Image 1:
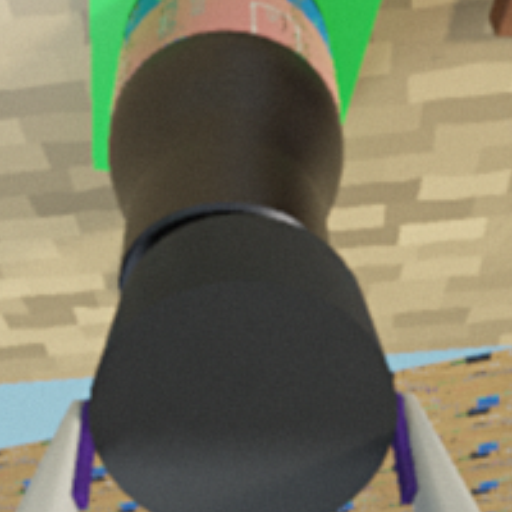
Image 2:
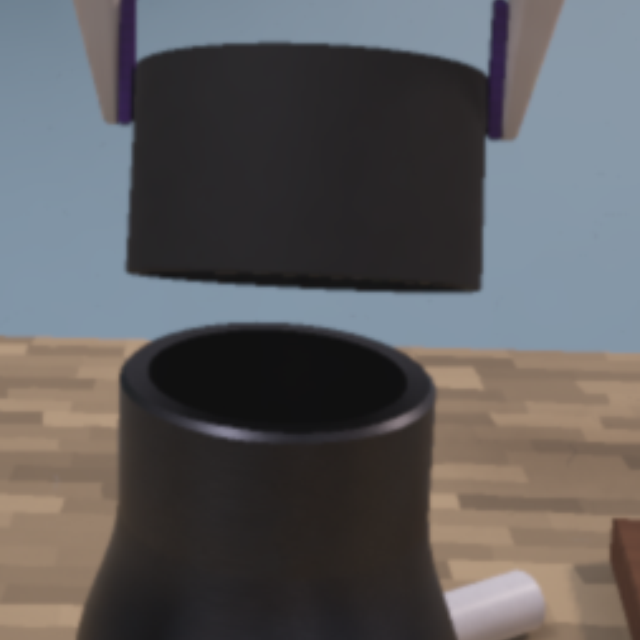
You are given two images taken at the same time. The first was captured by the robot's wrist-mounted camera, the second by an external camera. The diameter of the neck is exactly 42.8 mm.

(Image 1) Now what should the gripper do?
Tilt the held cap's back end 20° away from the camera, pivoting on its leading end. Shift the held cap 2.8 mm left and 0.9 mm away from the camera. Then push it straight on.
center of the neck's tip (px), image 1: [226, 297]
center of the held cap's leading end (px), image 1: [241, 341]
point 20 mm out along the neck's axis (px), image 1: [226, 375]
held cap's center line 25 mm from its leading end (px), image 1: [242, 415]
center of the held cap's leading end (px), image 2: [301, 282]
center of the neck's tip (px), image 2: [276, 373]
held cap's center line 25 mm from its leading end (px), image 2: [308, 97]
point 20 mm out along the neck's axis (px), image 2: [281, 230]
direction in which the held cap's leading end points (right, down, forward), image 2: [-0.06, 0.99, -0.13]
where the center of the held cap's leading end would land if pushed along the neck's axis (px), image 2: [297, 371]
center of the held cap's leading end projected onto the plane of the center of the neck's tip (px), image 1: [240, 293]
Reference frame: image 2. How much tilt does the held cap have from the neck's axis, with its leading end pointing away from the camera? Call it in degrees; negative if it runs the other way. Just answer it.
-20
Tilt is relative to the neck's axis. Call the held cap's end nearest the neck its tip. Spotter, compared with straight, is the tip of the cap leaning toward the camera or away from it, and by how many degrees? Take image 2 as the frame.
Toward the camera, 20°
